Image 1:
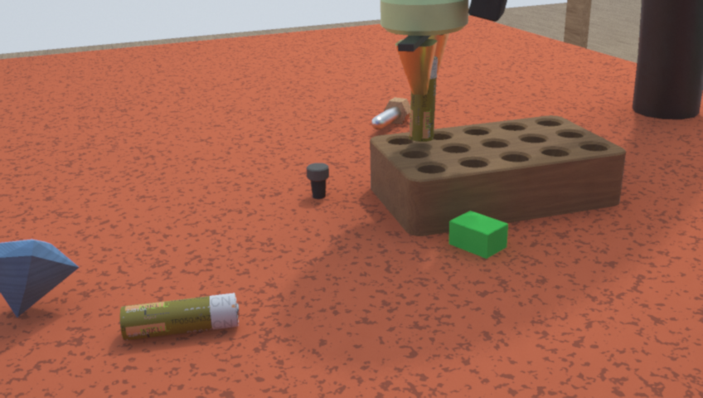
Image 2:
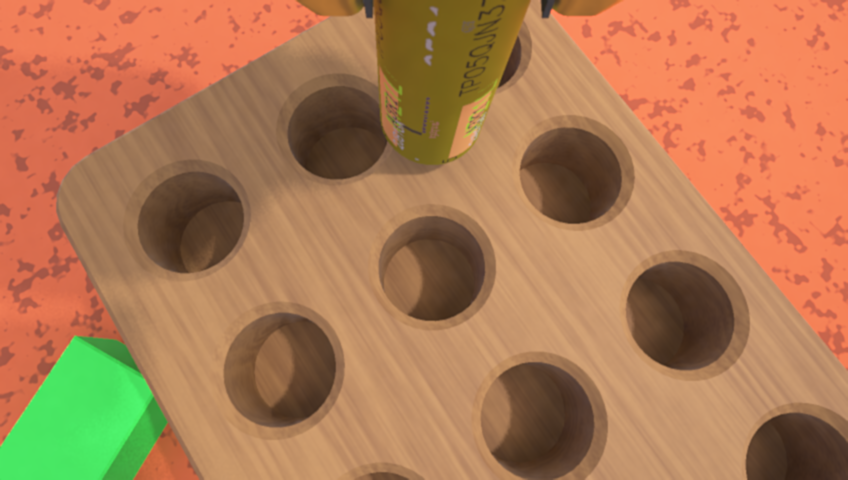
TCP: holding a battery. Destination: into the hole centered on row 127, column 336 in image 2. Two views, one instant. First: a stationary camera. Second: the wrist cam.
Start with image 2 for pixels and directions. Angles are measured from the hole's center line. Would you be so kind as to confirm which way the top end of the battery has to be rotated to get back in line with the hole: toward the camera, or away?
Away
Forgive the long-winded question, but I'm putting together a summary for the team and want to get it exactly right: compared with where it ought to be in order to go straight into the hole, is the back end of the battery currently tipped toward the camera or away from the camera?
Toward
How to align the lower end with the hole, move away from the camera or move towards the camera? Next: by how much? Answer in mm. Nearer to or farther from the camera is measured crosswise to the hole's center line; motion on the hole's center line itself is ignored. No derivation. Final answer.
3 mm away
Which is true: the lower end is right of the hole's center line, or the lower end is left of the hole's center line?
Right
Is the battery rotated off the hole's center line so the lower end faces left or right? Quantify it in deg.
1.9 deg left
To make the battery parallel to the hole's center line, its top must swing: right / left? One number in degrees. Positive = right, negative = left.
-1.9
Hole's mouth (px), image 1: [415, 153]
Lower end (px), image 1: [421, 138]
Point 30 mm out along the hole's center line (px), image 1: [415, 118]
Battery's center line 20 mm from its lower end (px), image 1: [422, 115]
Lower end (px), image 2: [431, 117]
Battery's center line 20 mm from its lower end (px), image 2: [439, 67]
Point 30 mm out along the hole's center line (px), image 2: [311, 49]
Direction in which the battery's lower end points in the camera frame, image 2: [-0.05, 0.20, 0.98]
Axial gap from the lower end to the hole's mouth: 6 mm
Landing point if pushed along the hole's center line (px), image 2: [430, 130]
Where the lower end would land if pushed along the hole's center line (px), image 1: [421, 145]
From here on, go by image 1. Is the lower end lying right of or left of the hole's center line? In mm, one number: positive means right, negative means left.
5
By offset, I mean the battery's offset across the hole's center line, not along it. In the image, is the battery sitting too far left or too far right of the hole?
Right
